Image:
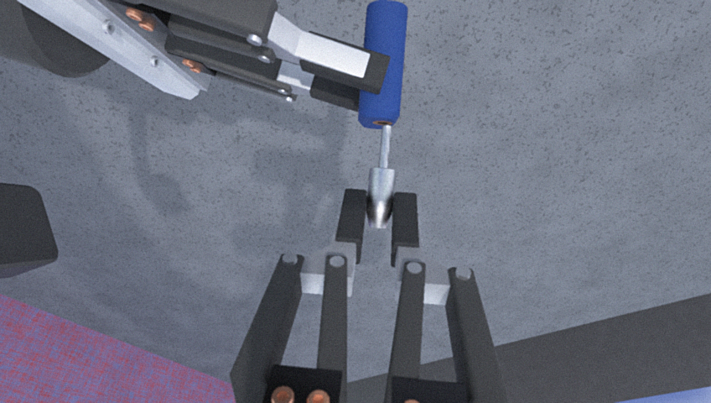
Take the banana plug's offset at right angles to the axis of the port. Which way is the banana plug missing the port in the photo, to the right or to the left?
It's missing it to the right.
